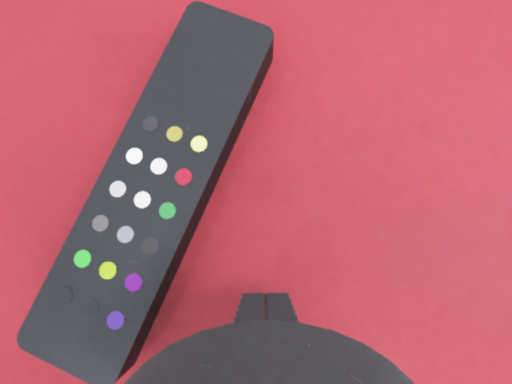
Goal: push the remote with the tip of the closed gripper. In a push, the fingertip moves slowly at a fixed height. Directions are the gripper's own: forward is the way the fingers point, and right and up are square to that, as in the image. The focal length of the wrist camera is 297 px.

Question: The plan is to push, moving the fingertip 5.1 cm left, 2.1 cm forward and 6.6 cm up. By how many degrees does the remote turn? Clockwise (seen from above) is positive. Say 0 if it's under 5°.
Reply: 0

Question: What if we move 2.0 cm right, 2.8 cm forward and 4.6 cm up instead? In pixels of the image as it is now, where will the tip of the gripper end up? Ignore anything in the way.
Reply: (304, 194)

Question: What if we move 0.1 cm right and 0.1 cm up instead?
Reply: (268, 314)
